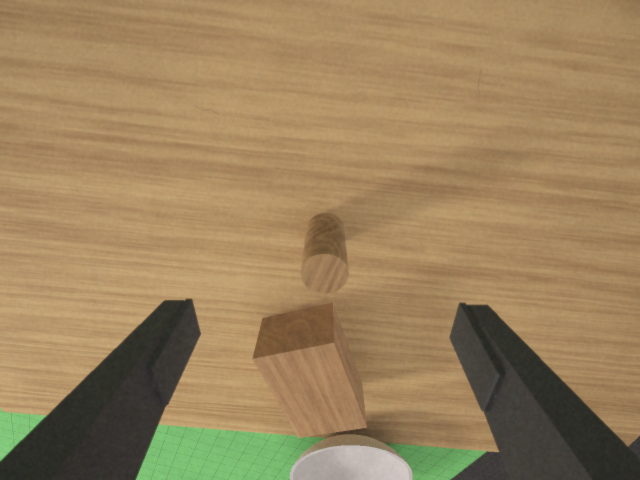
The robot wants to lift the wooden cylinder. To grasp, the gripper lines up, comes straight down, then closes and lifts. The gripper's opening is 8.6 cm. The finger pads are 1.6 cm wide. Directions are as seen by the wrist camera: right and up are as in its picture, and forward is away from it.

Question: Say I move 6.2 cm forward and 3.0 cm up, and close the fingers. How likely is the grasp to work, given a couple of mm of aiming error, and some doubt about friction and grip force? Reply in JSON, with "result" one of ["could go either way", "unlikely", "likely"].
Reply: {"result": "could go either way"}
